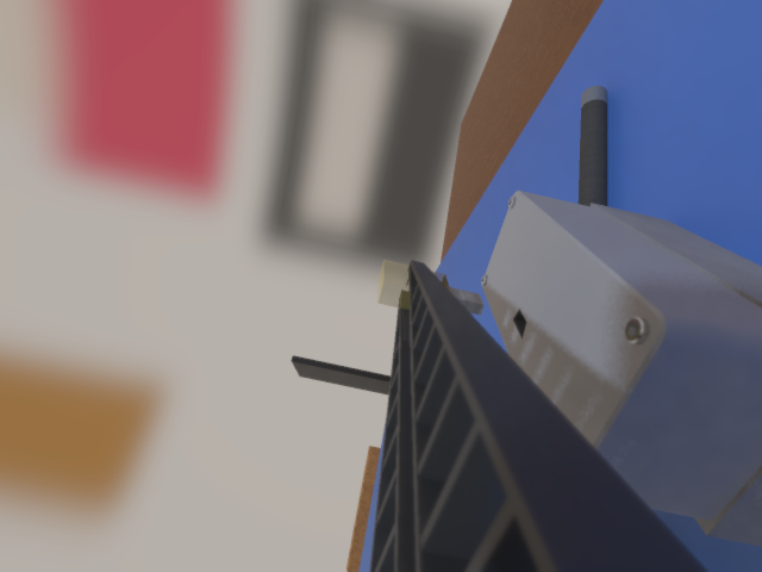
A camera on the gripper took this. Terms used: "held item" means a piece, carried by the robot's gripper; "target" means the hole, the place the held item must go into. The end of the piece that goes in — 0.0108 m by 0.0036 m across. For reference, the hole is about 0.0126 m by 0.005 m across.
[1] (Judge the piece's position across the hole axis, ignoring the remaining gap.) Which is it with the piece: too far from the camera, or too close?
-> Too far from the camera, 2.4 mm.

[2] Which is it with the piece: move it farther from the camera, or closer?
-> Move it closer to the camera, 2.4 mm.

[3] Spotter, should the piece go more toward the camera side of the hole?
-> Yes

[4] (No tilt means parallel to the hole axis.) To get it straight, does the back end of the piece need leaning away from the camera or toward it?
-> Away from the camera

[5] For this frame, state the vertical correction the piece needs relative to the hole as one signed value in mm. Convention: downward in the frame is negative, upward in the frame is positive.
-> -3.4 mm
